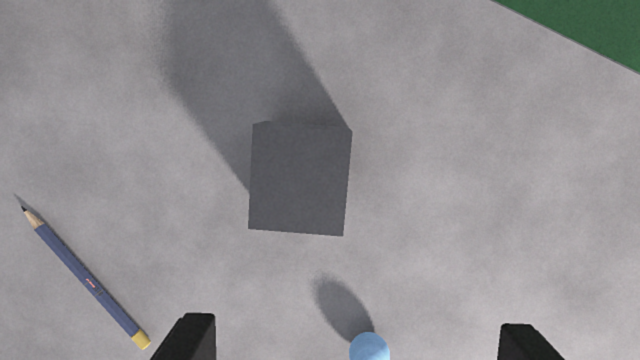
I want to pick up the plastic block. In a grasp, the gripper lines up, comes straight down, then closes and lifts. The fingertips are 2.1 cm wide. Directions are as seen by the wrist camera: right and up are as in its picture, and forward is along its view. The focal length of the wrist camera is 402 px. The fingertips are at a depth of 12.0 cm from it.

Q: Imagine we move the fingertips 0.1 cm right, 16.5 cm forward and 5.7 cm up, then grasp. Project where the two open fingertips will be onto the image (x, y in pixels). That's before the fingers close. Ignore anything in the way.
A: (278, 171) and (395, 174)

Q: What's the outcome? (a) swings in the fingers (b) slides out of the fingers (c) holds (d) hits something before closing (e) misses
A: d

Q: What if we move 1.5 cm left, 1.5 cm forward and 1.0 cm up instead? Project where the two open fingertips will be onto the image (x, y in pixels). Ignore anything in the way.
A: (182, 301) and (430, 309)

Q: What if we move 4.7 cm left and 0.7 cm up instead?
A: (59, 325) and (337, 334)

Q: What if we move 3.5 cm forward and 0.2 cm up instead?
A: (240, 305) and (455, 312)

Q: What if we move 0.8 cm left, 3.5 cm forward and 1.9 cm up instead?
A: (218, 261) and (434, 268)
